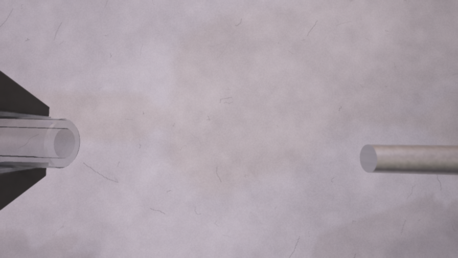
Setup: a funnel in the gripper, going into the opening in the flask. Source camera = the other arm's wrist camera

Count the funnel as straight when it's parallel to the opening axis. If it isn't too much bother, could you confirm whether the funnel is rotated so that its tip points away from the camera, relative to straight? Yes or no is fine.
No
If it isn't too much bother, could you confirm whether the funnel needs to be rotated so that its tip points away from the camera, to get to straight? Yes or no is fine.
Yes
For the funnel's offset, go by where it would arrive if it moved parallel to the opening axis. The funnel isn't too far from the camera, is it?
No, it isn't.
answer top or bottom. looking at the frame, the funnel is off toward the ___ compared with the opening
bottom
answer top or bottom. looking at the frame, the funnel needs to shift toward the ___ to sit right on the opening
top
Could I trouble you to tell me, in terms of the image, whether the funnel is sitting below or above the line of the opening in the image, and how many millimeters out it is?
Below, 1.3 mm
